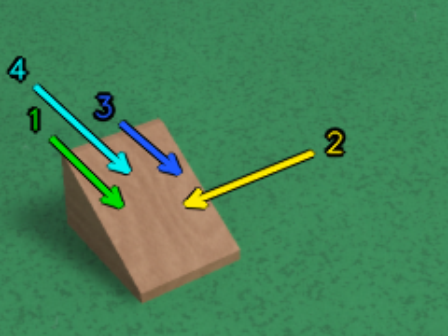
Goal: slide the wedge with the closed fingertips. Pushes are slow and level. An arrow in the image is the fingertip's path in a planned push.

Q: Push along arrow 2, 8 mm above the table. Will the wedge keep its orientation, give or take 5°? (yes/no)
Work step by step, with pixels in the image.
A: The push goes from [311, 153] to [187, 203].
In the image, it goes mostly left.
The center of mass is at [140, 207].
The push's line passes below the center of mass.
Pushing left, below the center of mass, turns it clockwise.
Answer: no
